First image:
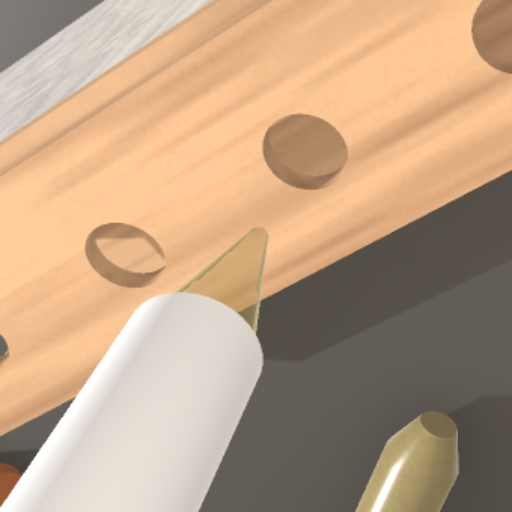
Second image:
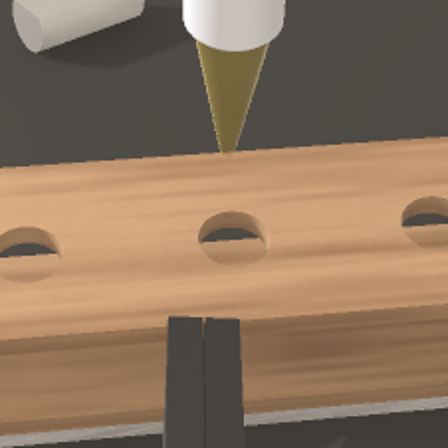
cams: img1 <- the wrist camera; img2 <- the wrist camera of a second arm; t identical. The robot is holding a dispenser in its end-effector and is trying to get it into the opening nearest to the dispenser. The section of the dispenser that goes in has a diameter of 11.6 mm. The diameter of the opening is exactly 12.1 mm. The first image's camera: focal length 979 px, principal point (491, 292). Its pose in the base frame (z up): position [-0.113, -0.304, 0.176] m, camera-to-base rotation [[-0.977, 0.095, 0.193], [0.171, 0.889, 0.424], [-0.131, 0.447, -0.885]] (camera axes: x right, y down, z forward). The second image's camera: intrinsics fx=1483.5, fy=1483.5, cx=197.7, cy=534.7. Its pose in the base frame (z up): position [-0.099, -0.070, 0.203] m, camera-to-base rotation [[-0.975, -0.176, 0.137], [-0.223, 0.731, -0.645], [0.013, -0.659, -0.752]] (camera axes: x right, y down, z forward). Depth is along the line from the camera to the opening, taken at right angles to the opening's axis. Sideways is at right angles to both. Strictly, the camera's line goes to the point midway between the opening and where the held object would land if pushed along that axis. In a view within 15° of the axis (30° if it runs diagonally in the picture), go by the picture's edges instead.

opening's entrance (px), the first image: (305, 152)
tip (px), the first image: (259, 235)
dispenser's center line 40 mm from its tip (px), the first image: (136, 453)
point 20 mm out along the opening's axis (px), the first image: (276, 230)
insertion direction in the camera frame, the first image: [0.03, -0.60, 0.80]
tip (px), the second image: (227, 150)
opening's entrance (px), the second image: (234, 238)
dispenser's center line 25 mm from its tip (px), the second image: (233, 12)
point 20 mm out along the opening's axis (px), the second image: (242, 152)
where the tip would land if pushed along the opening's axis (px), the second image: (220, 237)
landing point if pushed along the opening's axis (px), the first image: (290, 156)

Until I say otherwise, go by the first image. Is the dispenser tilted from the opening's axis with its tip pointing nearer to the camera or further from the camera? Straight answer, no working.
further

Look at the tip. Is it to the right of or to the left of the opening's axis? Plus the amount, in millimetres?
left, 1.8 mm

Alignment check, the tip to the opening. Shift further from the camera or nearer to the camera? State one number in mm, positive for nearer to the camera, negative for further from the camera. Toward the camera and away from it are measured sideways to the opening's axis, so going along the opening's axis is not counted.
+1.5

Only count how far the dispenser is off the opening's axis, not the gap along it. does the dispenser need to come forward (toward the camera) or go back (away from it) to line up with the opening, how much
forward, 1.5 mm

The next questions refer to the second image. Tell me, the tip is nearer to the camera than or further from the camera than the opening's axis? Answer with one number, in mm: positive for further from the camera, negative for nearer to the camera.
+0.1
